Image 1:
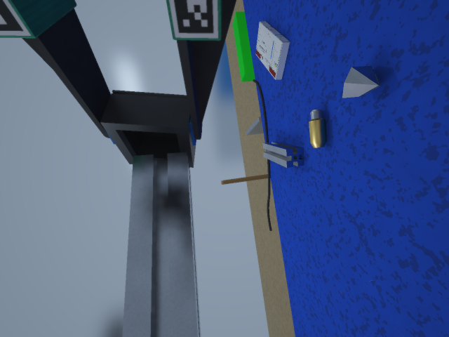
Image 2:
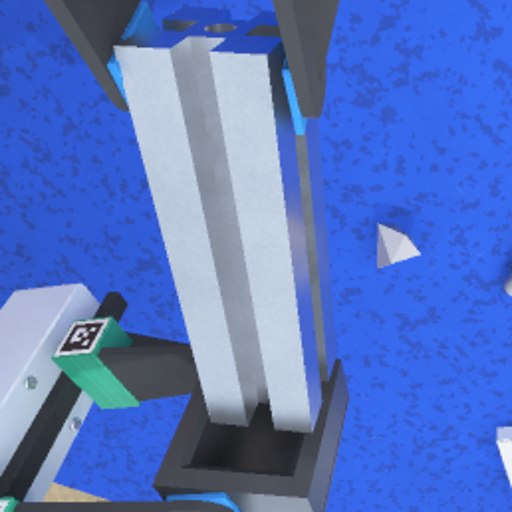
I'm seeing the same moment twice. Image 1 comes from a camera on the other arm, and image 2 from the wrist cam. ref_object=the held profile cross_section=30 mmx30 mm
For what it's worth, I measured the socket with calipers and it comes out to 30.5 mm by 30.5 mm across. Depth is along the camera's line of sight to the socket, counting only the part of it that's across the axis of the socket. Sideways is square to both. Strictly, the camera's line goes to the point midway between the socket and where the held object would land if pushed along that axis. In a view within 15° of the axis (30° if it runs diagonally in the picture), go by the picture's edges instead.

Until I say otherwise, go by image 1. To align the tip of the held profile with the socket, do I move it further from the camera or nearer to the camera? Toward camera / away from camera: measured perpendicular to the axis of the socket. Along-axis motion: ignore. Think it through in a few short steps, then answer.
Image 1: tip at [165, 165], socket at [154, 148]
Image 2: tip at [277, 386], socket at [254, 416]
Let g be the gap along the axis, d the offset away from image 1's camera, and s the offset to the right in image 1
s ≈ 8.3 mm
In image 1 it looks 8.8 mm out along the axis: 0.86 g + 0.51 d - 0.02 s = 8.8
In image 2 it looks 4.7 mm out along the axis: 0.56 g - 0.67 d + 0.49 s = 4.7
Solving: g = 7.3 mm, d = 5.2 mm
Answer: nearer

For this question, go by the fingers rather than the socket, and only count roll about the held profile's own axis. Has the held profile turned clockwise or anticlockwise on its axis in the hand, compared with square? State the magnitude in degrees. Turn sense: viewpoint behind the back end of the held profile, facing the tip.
clockwise, 5°

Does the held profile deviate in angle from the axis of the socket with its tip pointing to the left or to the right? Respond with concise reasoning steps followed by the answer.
Tip at [165, 165]
50 mm back along its center line: [166, 248]
If it were straight, that would be at [150, 248]
The difference has a component of 15.6 px to the right
At about 1.93 px/mm, that's 15.6 / 1.93 = 8.1 mm
Its back end leans asin(8.1 / 50) = 9° that way, so its tip points to the left
Answer: left

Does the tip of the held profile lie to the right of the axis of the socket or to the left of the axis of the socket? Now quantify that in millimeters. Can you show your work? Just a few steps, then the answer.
Tip at [165, 165], socket at [154, 148]
Gap along the axis ≈ 7.4 mm
Pushed straight in, it lands at [166, 155]
Its miss has a component of 13.5 px to the right
Scale that way ≈ 1.64 px/mm
Offset = 13.5 / 1.64 = 8.2 mm
Answer: right, 8.2 mm

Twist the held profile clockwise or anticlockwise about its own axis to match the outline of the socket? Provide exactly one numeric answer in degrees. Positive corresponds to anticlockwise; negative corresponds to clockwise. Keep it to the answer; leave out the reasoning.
0
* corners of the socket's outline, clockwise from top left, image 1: [120, 132], [175, 135], [181, 162], [136, 159]
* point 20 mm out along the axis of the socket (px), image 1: [148, 177]
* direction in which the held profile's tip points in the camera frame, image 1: [-0.12, -0.90, 0.41]
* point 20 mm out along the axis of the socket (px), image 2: [238, 380]
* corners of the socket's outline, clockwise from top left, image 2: [224, 371], [313, 377], [288, 469], [187, 461]
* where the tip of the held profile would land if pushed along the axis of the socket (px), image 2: [282, 399]
